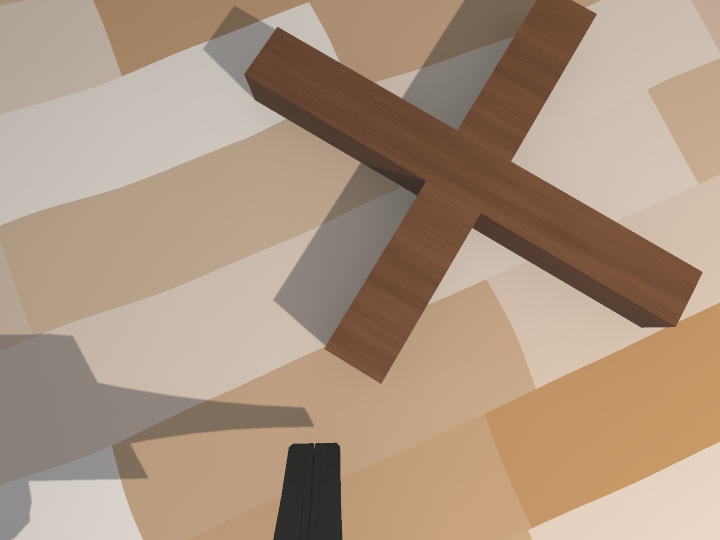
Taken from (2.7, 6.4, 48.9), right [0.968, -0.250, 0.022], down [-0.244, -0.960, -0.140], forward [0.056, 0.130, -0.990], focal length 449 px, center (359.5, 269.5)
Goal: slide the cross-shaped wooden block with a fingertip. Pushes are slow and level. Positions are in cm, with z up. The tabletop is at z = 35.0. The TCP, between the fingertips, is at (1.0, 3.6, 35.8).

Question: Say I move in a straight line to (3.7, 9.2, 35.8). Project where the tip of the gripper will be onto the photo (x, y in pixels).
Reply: (358, 232)

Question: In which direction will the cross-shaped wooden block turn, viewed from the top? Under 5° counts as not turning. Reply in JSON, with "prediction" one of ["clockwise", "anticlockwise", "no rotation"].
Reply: {"prediction": "clockwise"}

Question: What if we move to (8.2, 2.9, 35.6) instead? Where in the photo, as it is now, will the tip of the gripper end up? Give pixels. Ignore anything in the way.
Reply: (562, 402)

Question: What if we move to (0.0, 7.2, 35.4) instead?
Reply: (251, 329)
